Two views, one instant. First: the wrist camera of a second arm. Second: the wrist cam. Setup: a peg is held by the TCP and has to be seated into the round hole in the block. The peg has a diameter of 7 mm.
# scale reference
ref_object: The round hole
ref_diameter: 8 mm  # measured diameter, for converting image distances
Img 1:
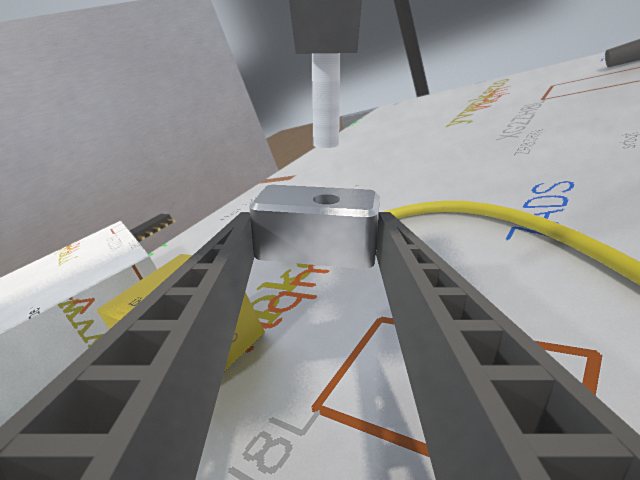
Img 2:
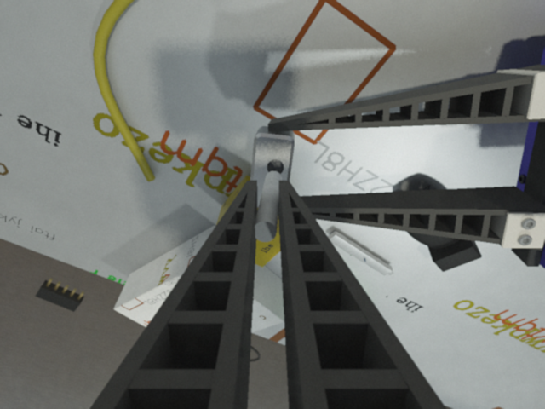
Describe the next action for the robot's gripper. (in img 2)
It's lined up and straight, so guide it straight in.
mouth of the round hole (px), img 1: (326, 199)
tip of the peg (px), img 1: (326, 144)
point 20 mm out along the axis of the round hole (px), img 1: (326, 129)
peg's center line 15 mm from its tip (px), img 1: (326, 86)
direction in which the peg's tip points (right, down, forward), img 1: [0.02, 0.89, 0.46]
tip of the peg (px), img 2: (273, 178)
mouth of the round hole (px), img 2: (275, 167)
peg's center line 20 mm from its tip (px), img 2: (270, 196)
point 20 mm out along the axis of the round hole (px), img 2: (273, 181)
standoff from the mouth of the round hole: 15.9 mm
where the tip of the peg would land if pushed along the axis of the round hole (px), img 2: (275, 167)
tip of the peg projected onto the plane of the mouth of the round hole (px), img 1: (326, 199)
